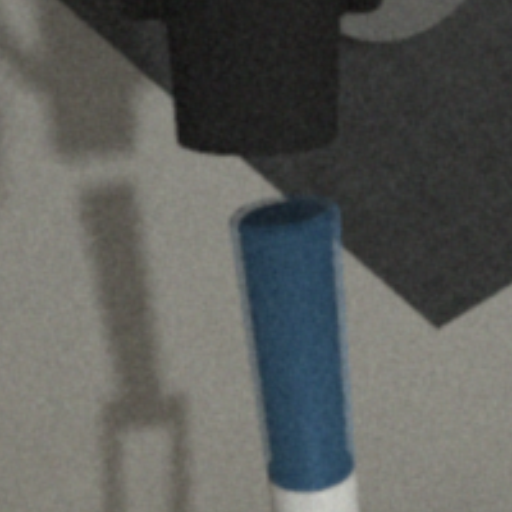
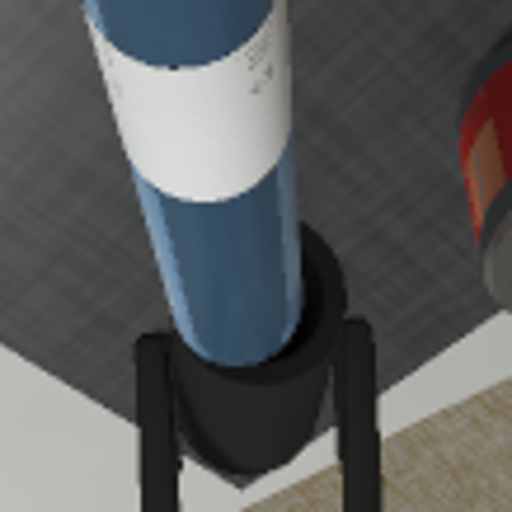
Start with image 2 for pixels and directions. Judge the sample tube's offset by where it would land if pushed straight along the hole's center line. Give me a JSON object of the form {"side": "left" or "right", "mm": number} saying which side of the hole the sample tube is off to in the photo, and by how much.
{"side": "left", "mm": 4}

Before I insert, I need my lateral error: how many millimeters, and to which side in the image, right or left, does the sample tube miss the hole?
4 mm, left

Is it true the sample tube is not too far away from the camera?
Yes

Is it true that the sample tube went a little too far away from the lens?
No

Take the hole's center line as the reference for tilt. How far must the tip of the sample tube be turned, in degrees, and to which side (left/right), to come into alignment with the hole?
5.5 degrees, left
